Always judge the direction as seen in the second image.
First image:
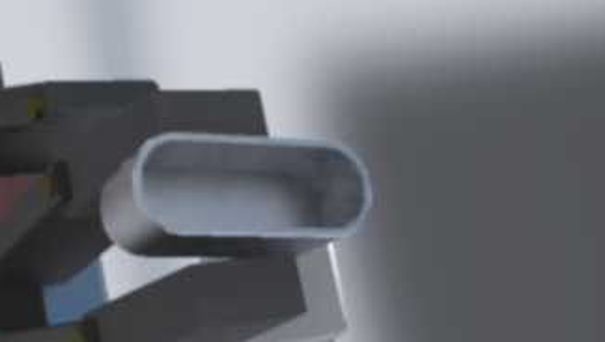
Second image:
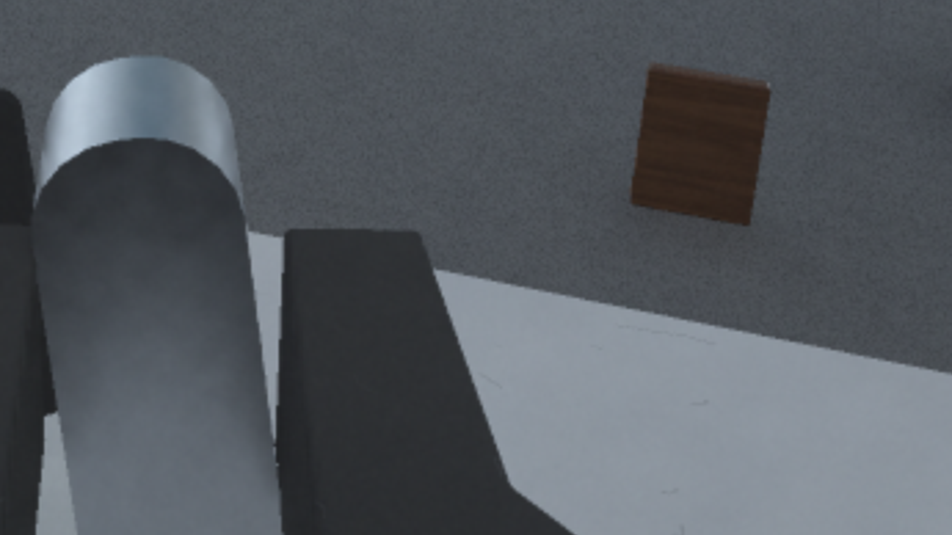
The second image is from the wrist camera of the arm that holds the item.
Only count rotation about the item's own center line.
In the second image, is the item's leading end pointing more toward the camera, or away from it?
Away
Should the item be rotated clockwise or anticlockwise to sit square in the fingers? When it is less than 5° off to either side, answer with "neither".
Clockwise
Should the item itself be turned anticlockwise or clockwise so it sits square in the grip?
Clockwise
